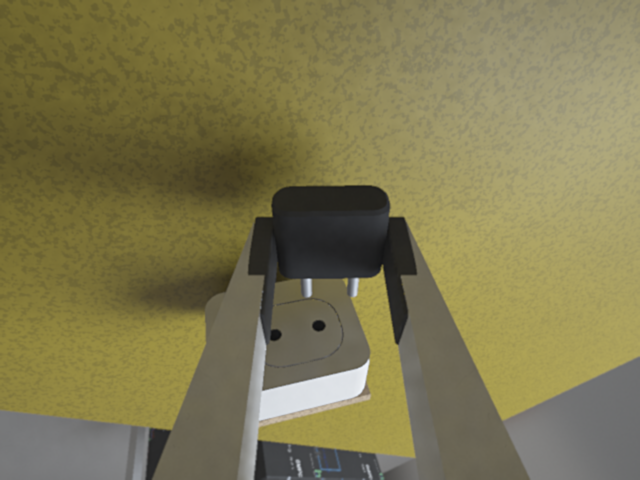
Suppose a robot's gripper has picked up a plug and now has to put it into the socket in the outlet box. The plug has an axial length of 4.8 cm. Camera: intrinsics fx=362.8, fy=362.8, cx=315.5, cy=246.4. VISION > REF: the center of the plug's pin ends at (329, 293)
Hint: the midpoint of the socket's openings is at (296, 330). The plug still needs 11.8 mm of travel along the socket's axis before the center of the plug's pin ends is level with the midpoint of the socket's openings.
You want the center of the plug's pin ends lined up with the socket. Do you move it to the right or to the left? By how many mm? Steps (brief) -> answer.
Tip at (329, 293), socket at (296, 330)
Gap along the axis ≈ 11.8 mm
Pushed straight in, it lands at (328, 310)
Its miss has a component of 32.1 px to the right
Scale that way ≈ 2.31 px/mm
Offset = 32.1 / 2.31 = 13.9 mm
Answer: 13.9 mm left
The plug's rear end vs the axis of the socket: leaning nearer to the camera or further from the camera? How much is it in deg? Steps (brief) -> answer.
If it were straight, the plug would be seen about 38° from end-on
It's seen about 41° from end-on
Its rear end leans 41 - 38 = 3° further from the camera, so its tip points nearer to the camera
Answer: 3° further
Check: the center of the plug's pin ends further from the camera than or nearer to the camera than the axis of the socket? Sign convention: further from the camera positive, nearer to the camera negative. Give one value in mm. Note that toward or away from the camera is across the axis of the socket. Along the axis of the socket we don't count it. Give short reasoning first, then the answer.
Tip at (329, 293), socket at (296, 330)
Gap along the axis ≈ 11.8 mm
Pushed straight in, it lands at (328, 310)
Its miss has a component of 19.2 px further from the camera
Scale that way ≈ 1.96 px/mm
Offset = 19.2 / 1.96 = 9.8 mm
Answer: +9.8
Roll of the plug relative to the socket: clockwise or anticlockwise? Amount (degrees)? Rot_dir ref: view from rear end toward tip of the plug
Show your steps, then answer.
Across its tip, its midline runs from (301, 294) to (356, 293)
Matched to the socket, that would run from (302, 299) to (355, 288)
So it's rolled about 13° clockwise
Answer: 13° clockwise
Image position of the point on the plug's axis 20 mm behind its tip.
(329, 259)
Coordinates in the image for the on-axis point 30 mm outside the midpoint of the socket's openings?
(293, 285)
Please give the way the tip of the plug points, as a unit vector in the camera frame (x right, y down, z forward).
[0.02, 0.75, 0.66]
